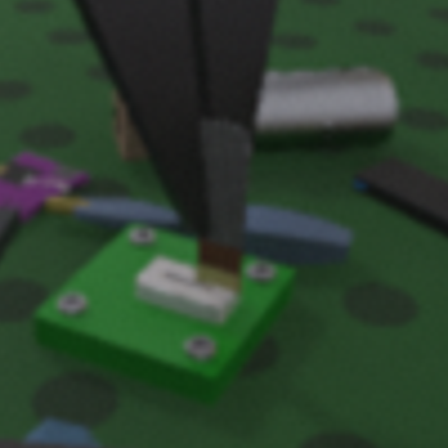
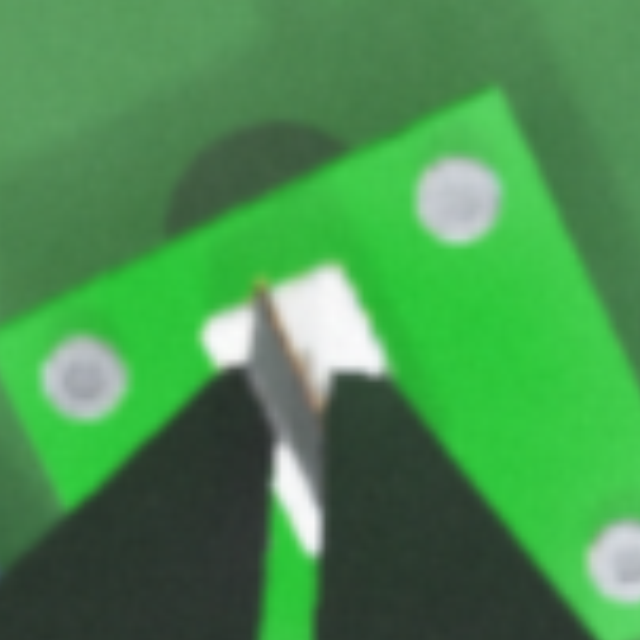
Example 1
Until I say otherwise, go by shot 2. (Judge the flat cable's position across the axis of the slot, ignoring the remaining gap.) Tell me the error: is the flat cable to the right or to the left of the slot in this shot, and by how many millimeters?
To the left, 2.8 millimeters
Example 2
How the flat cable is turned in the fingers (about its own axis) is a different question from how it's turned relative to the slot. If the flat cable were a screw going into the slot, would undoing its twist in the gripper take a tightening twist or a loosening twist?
It would take a tightening twist of 29 degrees.
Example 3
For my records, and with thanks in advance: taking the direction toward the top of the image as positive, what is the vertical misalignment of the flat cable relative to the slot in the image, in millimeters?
+5.8 mm
